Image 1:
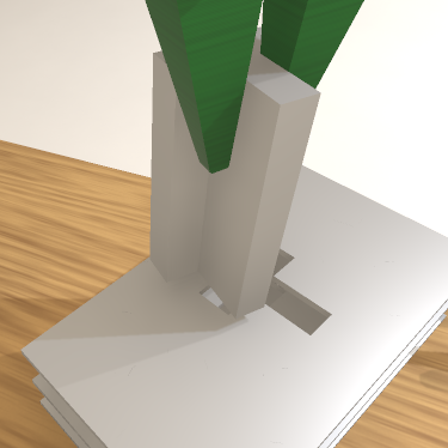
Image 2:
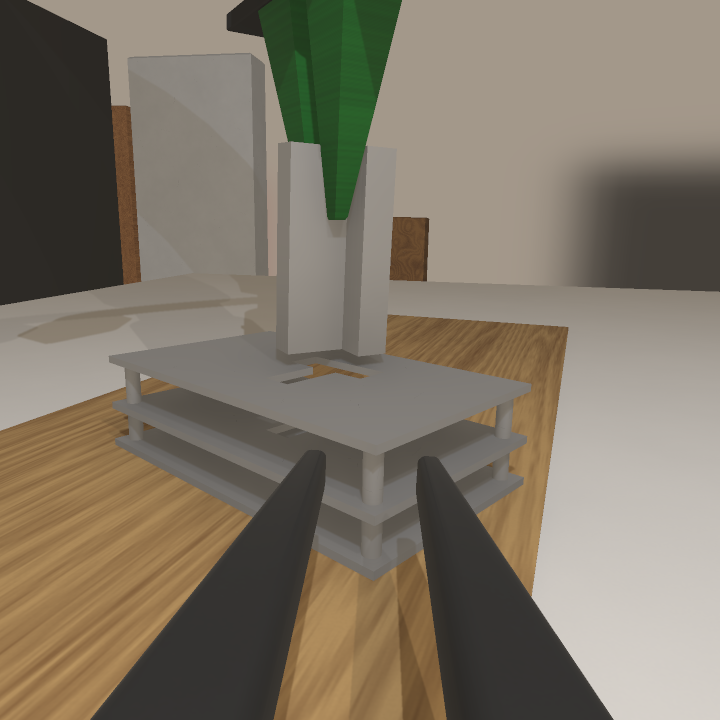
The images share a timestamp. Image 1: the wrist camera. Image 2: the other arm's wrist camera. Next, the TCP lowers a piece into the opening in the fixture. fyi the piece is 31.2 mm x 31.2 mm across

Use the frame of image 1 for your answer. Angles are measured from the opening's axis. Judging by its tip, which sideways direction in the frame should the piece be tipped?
Right
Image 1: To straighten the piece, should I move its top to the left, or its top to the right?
Top to the left
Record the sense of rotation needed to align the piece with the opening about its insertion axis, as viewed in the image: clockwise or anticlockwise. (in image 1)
anticlockwise
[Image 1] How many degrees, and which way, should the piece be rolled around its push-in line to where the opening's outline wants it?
16° counterclockwise.
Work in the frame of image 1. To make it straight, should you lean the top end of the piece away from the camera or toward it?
toward
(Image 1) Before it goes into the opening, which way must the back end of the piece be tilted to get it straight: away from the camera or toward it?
The back end must be tilted 2° toward the camera.
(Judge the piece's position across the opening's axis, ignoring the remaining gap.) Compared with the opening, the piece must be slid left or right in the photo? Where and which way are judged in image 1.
Right
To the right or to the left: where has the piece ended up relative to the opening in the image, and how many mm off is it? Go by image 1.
To the left, 16.6 mm
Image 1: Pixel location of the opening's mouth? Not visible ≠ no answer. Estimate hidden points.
(274, 293)
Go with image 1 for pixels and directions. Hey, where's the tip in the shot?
(219, 275)
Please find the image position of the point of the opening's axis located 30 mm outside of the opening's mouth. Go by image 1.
(291, 220)
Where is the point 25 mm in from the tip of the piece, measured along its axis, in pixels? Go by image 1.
(229, 213)
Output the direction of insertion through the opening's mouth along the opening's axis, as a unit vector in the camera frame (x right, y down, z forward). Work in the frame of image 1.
[0.07, 0.69, 0.72]
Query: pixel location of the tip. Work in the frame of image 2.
(323, 347)
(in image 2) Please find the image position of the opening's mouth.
(314, 372)
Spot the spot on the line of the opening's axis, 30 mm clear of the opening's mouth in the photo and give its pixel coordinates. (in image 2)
(314, 278)
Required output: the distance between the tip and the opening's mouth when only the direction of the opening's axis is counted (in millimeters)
4.8
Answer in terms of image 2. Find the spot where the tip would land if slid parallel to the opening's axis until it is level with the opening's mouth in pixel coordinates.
(323, 360)
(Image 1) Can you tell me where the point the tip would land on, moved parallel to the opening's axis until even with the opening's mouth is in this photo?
(218, 286)
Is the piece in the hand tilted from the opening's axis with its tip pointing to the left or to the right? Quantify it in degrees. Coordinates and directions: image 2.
2 deg left
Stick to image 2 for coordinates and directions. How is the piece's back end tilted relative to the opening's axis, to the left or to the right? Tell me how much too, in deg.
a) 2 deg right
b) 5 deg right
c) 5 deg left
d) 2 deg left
a
